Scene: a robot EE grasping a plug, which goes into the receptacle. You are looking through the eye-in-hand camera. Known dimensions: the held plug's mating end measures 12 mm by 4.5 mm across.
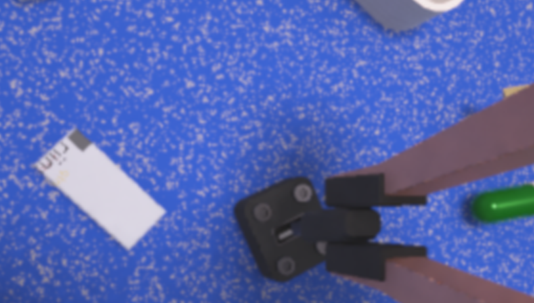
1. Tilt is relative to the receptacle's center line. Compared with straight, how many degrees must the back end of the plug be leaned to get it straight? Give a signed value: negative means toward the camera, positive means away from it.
+2°
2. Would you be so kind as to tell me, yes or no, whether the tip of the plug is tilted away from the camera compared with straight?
Yes
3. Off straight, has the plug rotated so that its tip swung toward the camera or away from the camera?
Away from the camera
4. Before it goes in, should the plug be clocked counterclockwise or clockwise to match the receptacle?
counterclockwise
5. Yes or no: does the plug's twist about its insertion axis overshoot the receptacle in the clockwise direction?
Yes
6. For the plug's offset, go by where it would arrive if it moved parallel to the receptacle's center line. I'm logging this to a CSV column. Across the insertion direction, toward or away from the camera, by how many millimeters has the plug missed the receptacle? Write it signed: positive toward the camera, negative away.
-1.2
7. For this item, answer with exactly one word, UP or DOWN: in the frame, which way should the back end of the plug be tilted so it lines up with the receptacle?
DOWN
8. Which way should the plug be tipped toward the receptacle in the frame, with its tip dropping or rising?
rising
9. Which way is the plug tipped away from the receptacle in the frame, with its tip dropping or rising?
dropping
